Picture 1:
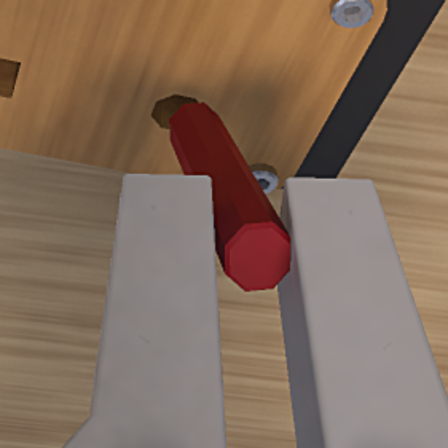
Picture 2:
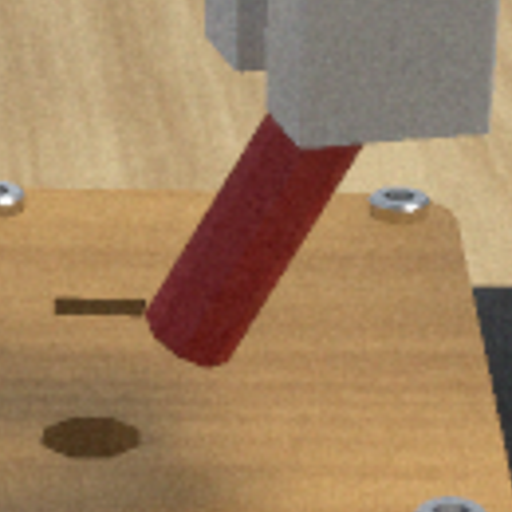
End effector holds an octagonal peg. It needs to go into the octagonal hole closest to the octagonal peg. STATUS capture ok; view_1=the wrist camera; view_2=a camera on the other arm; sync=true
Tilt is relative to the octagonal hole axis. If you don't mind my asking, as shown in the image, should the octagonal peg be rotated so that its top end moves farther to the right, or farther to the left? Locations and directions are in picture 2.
Its top end should move 29° farther to the left.

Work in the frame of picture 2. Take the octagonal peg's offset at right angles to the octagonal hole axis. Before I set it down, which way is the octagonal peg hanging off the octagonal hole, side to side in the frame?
Right
